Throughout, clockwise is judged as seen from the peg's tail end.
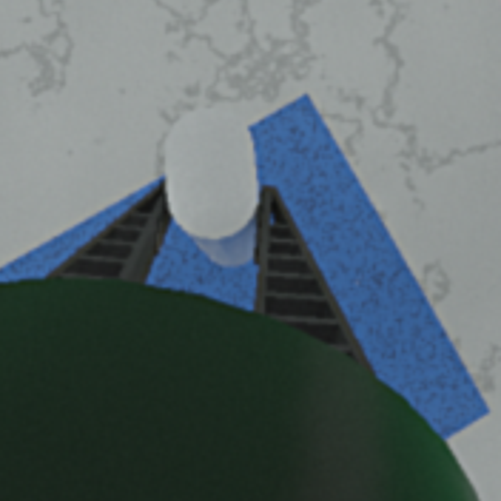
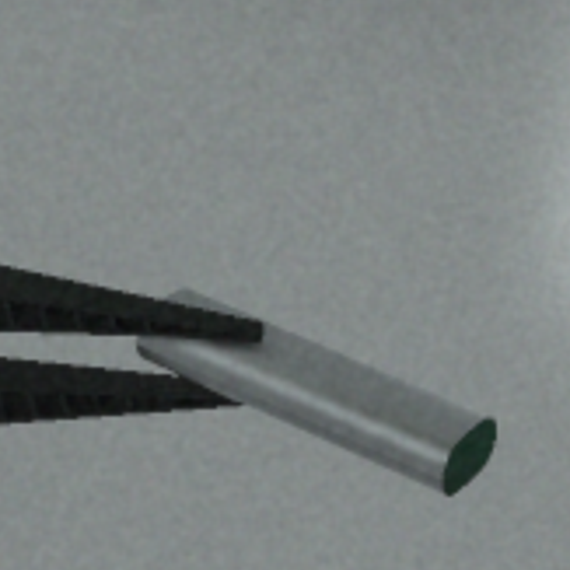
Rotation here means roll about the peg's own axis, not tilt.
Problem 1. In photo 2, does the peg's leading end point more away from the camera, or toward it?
Toward

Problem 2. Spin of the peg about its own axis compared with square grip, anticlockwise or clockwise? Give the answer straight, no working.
Anticlockwise
